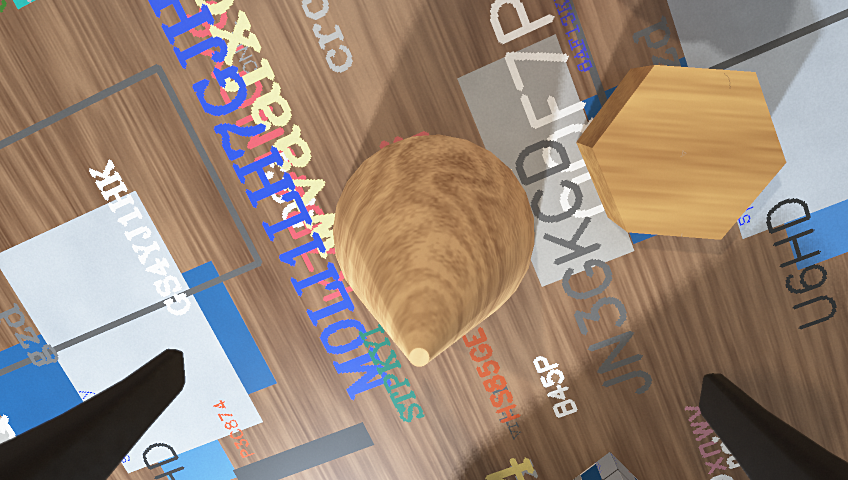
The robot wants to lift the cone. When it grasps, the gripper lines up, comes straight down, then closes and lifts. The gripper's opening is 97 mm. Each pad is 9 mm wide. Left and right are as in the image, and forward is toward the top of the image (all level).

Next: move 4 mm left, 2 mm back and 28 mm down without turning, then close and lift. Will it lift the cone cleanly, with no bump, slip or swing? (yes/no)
yes
